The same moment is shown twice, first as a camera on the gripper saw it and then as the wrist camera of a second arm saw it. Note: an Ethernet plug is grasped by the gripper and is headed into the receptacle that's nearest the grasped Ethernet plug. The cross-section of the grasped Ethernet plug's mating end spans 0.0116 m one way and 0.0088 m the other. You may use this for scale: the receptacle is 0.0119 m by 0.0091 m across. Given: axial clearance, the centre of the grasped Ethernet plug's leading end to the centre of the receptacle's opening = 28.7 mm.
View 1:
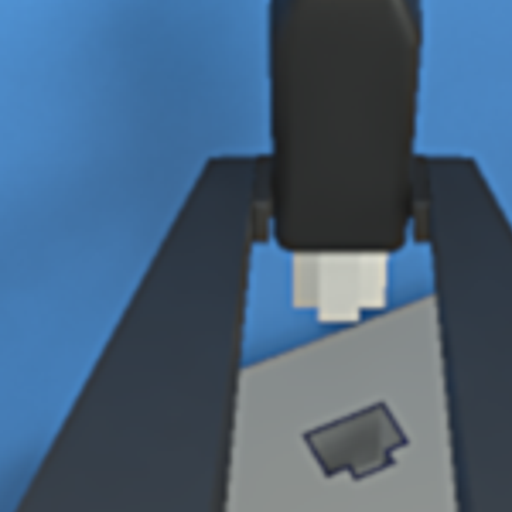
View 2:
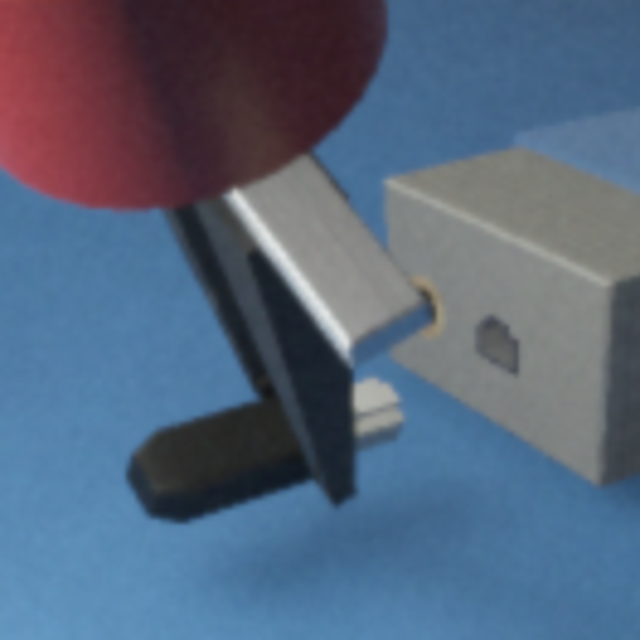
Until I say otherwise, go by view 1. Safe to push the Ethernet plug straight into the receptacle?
Not yet. Swing the Ethernet plug's rear end 2 degrees to the far side, pivoting on its leading end. Twist it 26 degrees counterclockwise, as seen from its rear end. Shift the Ethernet plug 3 mm right and 5 mm to the near side. Then slide it straight in.
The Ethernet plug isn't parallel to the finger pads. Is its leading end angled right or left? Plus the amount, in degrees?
1 degree left
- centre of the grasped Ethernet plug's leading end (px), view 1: (338, 287)
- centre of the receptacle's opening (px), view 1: (355, 439)
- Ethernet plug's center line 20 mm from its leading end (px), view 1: (341, 189)
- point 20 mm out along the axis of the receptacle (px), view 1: (357, 357)
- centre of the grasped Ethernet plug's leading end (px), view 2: (387, 408)
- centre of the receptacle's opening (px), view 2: (498, 347)
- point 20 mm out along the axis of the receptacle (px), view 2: (421, 372)
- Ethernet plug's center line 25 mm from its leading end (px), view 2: (283, 441)
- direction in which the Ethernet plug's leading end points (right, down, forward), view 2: [0.83, -0.34, 0.44]
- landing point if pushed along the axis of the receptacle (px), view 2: (498, 371)
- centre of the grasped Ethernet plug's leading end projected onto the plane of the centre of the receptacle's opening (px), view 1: (338, 410)
